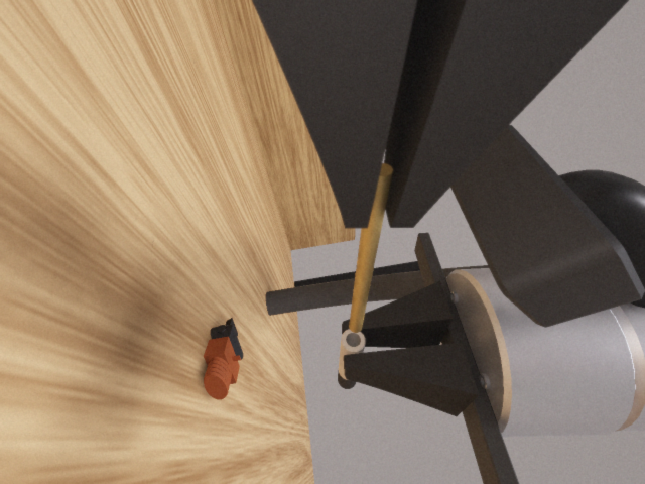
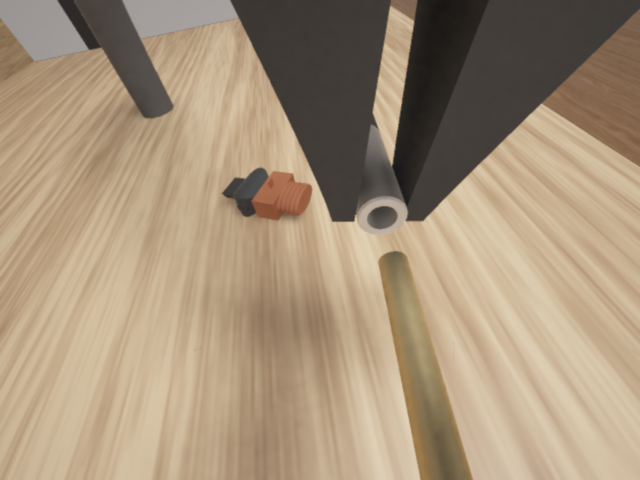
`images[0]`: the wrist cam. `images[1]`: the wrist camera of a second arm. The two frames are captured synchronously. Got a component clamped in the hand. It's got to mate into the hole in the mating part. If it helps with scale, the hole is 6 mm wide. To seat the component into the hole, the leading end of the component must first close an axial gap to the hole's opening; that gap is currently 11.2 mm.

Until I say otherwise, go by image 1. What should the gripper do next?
It's lined up and straight, so push it straight in.
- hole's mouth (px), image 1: [353, 339]
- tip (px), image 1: [355, 326]
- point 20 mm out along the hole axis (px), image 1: [357, 314]
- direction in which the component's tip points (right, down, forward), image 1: [0.02, 0.68, 0.73]
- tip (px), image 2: [392, 261]
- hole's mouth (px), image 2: [382, 218]
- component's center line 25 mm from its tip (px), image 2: [436, 438]
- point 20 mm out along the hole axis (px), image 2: [403, 306]
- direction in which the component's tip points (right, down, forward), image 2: [0.01, -0.69, 0.72]
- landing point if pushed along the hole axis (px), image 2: [382, 218]
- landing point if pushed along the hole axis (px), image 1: [353, 339]
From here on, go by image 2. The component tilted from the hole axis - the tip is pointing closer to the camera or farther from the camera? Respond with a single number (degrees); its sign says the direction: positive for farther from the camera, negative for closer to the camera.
0.0
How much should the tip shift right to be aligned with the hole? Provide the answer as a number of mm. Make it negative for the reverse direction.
0
